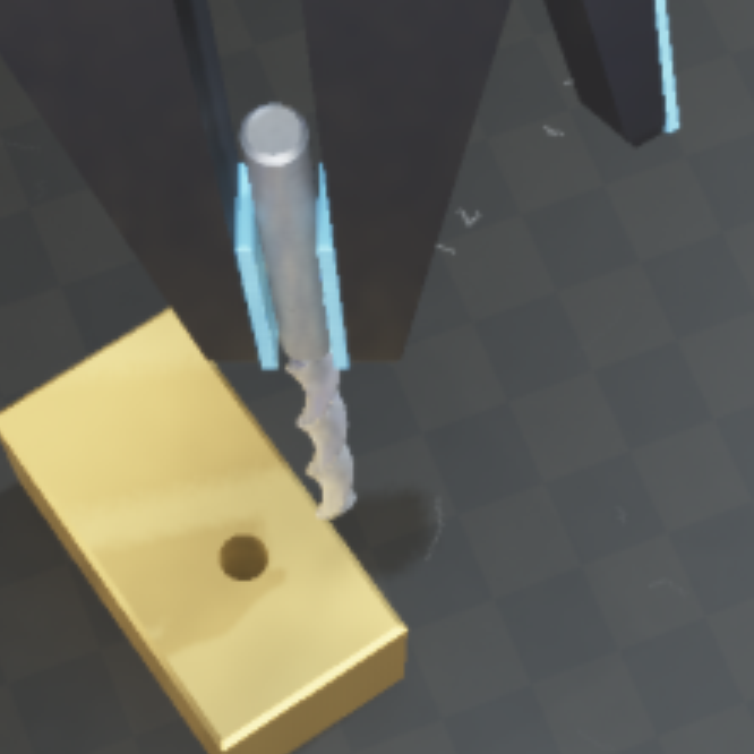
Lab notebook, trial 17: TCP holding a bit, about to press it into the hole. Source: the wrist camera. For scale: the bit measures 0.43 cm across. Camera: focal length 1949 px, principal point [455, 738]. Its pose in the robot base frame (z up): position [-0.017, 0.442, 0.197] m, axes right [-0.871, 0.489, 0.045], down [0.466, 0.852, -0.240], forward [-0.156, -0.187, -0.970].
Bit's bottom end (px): [335, 505]
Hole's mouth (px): [243, 557]
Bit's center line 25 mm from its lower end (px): [317, 394]
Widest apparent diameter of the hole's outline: 50 px
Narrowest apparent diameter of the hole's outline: 47 px
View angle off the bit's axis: 21 deg
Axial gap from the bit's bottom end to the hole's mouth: 7.8 mm
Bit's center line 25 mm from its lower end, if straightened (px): [331, 396]
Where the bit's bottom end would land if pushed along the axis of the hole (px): [336, 534]
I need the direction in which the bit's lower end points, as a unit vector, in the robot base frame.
[-0.04, 0.03, -1.00]
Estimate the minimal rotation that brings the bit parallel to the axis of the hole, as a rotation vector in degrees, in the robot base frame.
[-1, -2, 0]
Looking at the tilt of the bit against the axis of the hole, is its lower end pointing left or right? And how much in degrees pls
3 deg right
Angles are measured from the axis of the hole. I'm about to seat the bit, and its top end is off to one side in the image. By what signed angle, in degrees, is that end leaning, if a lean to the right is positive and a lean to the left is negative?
-3°
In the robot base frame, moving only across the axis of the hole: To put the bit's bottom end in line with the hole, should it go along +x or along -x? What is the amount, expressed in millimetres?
9.1 mm +x
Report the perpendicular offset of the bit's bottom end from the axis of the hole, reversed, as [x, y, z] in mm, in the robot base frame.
[9.1, -2.2, 0.0]
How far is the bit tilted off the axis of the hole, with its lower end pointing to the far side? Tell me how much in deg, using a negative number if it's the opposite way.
-1
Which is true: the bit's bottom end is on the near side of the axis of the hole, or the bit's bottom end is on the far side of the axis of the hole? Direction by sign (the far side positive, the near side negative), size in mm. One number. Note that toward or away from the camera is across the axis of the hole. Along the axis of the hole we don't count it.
1.4
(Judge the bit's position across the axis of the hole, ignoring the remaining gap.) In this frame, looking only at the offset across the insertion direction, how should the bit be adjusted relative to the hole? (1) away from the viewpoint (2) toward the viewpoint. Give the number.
2
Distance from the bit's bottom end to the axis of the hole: 9.3 mm
